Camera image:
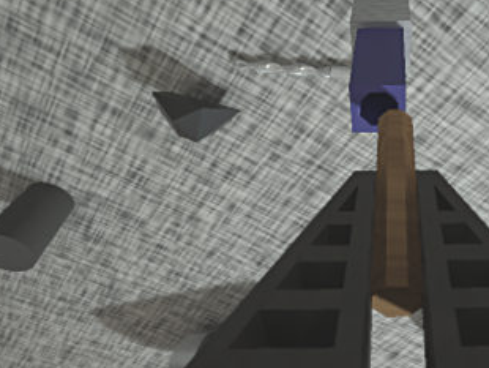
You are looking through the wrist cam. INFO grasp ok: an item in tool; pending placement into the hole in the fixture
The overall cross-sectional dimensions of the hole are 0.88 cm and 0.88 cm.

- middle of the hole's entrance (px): (378, 109)
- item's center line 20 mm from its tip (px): (396, 183)
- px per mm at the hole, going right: 4.3
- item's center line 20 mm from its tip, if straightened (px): (396, 183)
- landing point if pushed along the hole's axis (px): (395, 115)
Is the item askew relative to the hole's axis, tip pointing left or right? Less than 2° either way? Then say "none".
none
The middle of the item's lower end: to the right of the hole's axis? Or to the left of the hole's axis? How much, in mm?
4.0 mm right
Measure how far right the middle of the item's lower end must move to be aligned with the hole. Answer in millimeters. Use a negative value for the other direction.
-4.0
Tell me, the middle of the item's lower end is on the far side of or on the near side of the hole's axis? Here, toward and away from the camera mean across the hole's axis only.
far side
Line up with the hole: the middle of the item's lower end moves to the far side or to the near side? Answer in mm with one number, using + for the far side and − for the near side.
-1.5
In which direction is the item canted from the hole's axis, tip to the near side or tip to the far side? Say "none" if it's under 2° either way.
none
